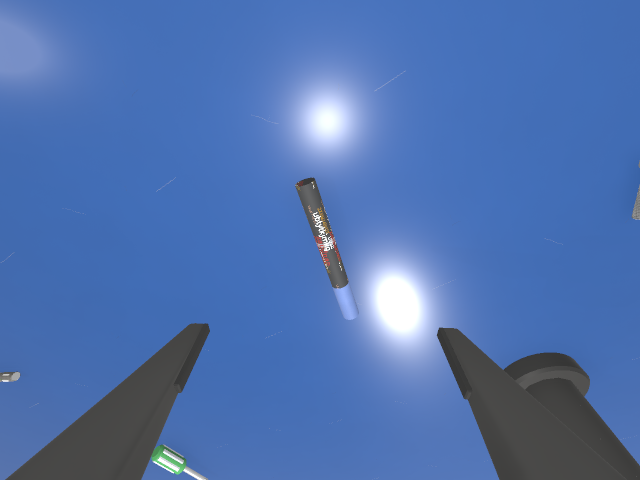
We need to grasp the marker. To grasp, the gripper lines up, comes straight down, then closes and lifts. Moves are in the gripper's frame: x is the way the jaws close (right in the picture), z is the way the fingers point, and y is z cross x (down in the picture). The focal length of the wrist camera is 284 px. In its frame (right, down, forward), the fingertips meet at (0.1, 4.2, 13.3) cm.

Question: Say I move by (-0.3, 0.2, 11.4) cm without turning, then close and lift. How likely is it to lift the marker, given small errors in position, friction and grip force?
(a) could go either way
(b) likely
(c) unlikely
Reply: a

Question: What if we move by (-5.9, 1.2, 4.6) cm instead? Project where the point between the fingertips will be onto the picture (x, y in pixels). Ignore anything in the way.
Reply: (230, 285)

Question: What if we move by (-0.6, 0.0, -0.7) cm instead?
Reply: (309, 340)

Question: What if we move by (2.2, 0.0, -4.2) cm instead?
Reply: (385, 423)

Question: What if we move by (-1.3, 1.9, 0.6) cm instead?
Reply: (297, 346)

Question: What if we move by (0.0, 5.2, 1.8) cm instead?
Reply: (322, 367)

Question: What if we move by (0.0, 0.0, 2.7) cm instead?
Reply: (323, 291)

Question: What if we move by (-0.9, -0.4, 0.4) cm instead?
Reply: (304, 316)

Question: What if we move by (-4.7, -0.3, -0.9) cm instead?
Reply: (215, 337)
